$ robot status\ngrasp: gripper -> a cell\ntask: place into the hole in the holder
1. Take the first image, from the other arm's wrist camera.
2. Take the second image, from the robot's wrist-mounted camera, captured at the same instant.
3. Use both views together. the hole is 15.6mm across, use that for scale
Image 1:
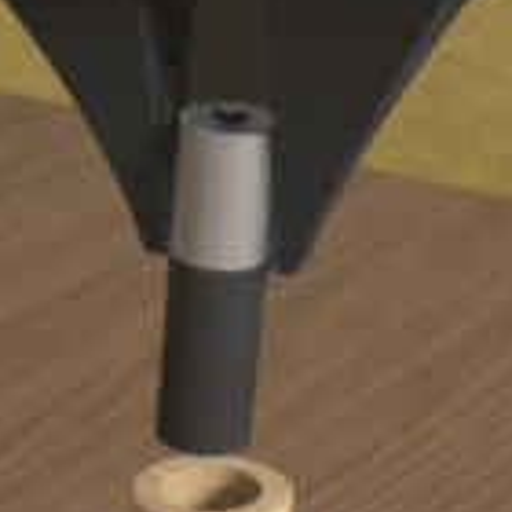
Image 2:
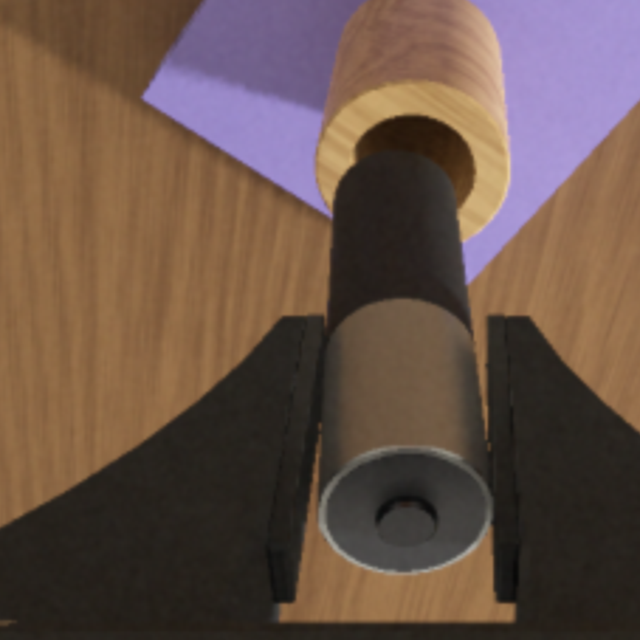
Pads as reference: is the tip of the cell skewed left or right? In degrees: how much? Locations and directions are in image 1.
left, 3 degrees

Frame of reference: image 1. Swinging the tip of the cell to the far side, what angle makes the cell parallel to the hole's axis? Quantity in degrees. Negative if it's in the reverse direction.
-1
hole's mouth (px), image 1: (211, 488)
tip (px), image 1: (202, 436)
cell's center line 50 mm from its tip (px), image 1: (231, 117)
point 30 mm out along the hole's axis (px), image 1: (216, 303)
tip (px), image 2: (394, 203)
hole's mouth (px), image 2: (412, 171)
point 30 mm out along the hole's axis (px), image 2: (403, 314)
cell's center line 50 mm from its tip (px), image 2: (406, 515)
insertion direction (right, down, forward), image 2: [0.00, -0.54, 0.84]
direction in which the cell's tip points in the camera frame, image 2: [-0.06, -0.54, 0.84]
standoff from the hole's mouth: 8 mm
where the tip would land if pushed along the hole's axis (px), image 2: (397, 170)
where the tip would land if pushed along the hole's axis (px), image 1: (201, 485)
